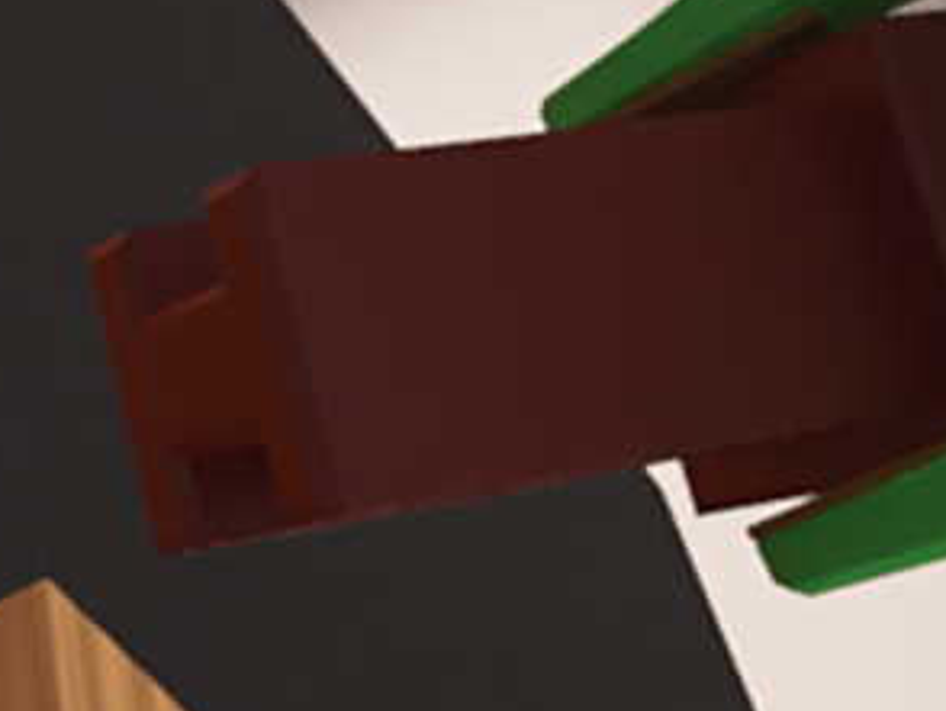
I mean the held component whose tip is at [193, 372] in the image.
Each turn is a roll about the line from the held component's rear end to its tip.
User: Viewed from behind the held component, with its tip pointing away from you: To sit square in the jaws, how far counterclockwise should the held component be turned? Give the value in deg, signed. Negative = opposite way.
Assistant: -18
